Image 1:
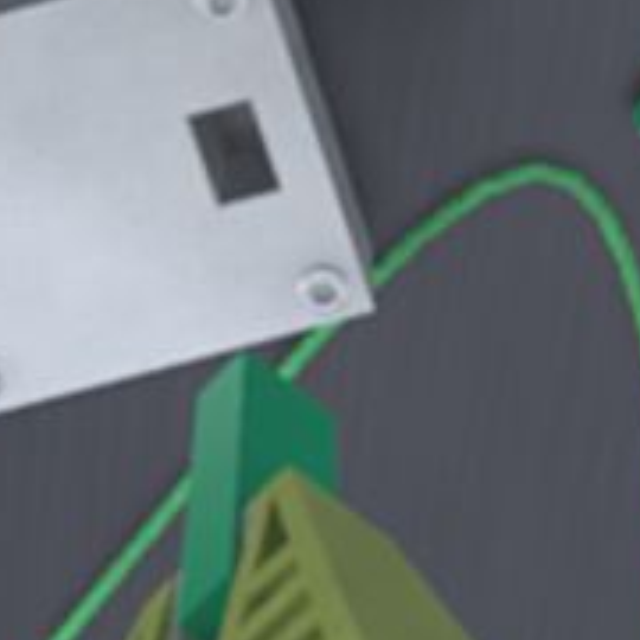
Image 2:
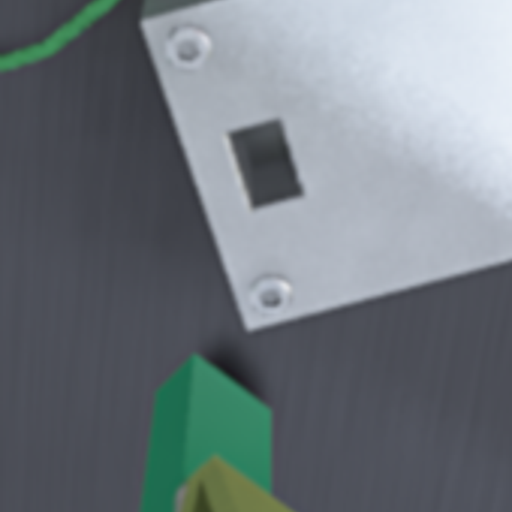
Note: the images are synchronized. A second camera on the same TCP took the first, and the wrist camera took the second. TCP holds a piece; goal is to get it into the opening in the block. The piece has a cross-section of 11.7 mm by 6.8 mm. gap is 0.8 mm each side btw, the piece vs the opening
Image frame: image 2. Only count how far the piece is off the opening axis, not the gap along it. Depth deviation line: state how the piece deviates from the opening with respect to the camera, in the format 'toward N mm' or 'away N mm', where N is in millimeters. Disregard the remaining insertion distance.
away 2.1 mm

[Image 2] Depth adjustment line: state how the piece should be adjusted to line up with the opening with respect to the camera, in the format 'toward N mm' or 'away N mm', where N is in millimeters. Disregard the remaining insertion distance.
toward 2.1 mm

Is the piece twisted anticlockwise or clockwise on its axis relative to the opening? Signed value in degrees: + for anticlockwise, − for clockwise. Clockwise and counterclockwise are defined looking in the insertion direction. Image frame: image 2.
32

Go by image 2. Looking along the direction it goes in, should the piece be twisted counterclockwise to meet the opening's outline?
No.
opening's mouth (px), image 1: (234, 155)
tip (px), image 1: (267, 405)
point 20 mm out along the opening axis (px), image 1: (225, 224)
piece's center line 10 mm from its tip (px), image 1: (265, 460)
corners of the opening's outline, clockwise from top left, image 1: (186, 118), (249, 101), (281, 191), (219, 208)
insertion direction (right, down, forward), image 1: [-0.06, -0.40, 0.91]
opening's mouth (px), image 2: (265, 166)
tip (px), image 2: (213, 401)
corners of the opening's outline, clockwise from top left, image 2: (226, 134), (280, 119), (304, 197), (251, 211)
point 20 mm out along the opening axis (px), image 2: (266, 222)
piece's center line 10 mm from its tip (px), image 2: (210, 451)
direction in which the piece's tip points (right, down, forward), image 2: [-0.04, -0.42, 0.91]
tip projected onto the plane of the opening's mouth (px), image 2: (223, 178)
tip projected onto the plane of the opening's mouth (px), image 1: (283, 141)
